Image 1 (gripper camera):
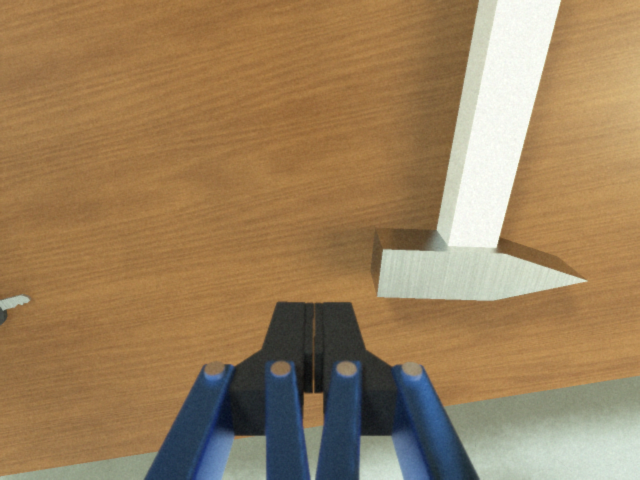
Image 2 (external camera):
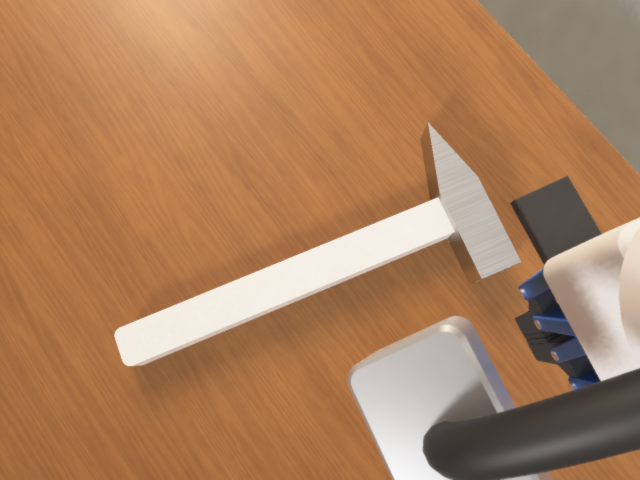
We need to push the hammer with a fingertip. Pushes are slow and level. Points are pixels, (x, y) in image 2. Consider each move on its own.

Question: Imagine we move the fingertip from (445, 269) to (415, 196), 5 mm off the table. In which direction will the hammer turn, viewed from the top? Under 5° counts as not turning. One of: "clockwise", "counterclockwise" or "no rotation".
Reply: clockwise

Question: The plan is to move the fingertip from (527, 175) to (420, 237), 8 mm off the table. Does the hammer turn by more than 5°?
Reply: No.

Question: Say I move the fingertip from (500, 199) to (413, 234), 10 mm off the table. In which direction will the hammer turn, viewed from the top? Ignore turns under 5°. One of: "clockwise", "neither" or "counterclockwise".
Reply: neither

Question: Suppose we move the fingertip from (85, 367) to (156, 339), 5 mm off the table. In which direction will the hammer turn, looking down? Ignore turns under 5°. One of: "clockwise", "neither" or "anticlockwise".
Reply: neither

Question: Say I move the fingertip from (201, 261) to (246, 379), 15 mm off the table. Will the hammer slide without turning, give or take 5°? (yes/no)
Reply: no

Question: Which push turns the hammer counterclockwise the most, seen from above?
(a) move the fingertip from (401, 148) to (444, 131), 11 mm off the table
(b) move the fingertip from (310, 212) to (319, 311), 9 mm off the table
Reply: (b)
